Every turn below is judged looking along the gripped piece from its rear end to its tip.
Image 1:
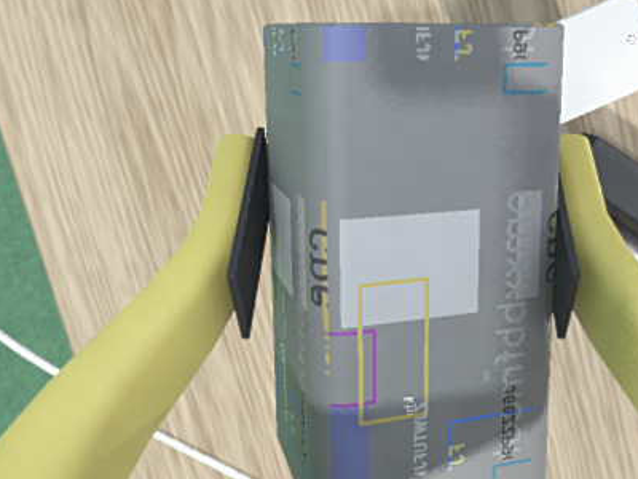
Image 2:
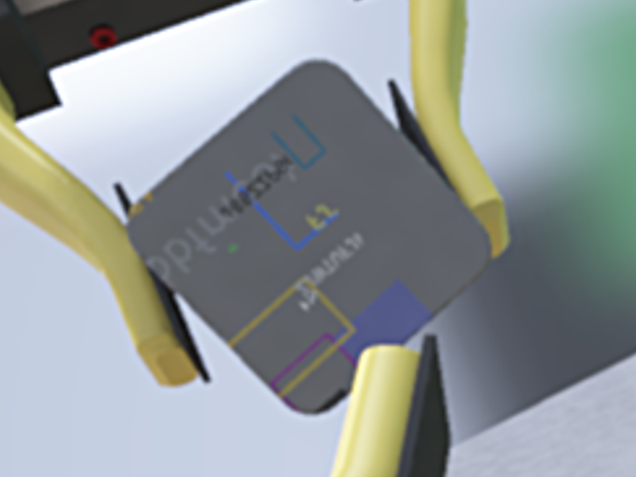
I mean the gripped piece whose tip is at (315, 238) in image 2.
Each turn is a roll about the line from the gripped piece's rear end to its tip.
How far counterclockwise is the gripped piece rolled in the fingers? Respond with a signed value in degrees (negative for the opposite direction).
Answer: -19
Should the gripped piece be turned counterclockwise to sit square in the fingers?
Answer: Yes
